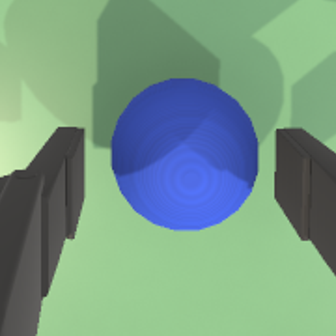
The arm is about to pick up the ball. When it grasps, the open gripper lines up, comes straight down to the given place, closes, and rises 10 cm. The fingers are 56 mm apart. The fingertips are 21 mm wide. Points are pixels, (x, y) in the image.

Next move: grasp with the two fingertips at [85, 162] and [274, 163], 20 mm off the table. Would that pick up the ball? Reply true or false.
true
